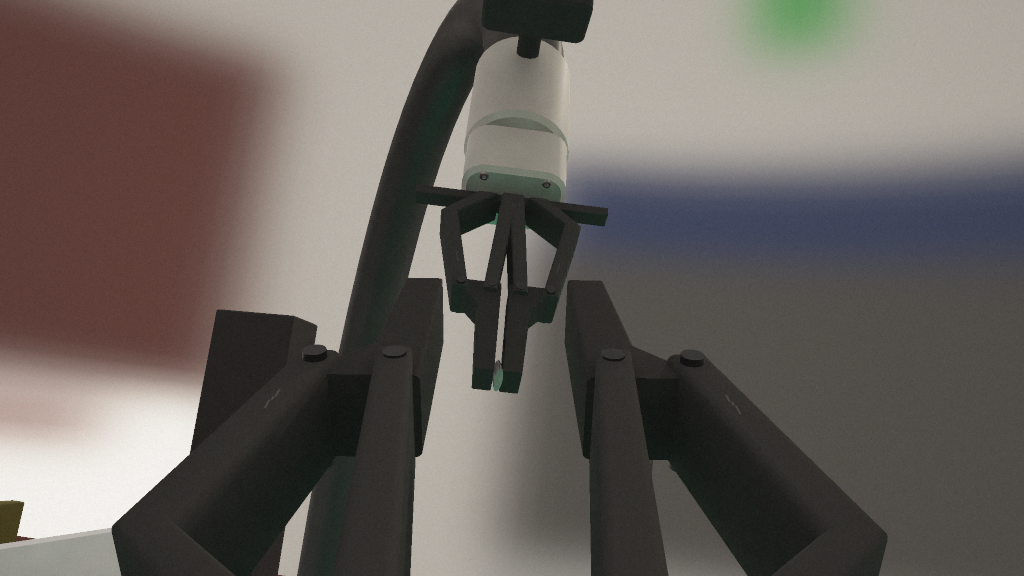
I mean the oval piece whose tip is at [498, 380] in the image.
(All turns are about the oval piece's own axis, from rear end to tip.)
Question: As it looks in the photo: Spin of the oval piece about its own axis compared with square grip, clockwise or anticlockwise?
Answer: clockwise

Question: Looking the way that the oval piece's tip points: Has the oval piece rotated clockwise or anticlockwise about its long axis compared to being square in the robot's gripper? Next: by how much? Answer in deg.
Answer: 7° anticlockwise
